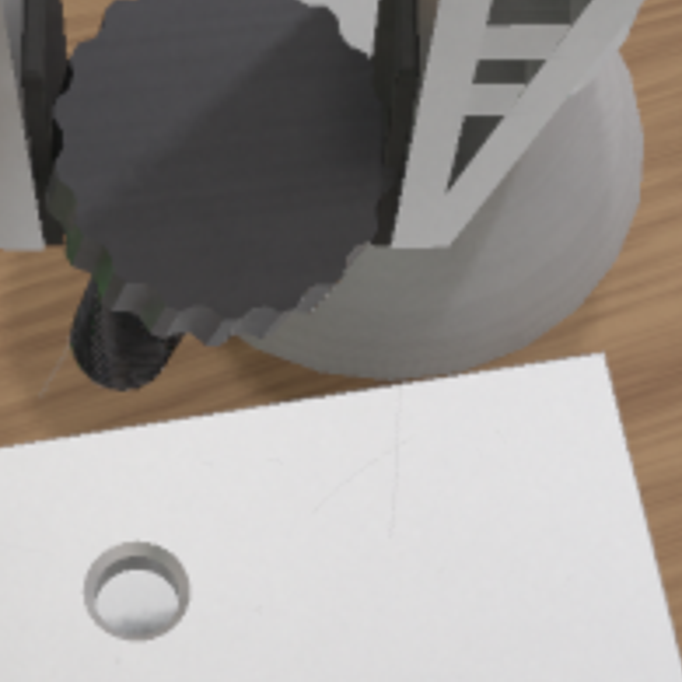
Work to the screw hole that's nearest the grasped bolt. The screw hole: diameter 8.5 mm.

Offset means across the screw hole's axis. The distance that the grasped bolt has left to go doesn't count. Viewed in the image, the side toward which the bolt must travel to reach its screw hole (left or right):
Right
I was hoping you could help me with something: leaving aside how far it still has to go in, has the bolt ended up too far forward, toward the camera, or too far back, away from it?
back
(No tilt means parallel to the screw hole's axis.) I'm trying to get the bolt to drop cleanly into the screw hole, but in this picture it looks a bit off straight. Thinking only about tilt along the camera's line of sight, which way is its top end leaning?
Toward the camera
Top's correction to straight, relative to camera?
15.7° away from the camera.
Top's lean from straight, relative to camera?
15.7° toward the camera.
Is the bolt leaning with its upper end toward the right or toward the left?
Its upper end is leaning toward the right.
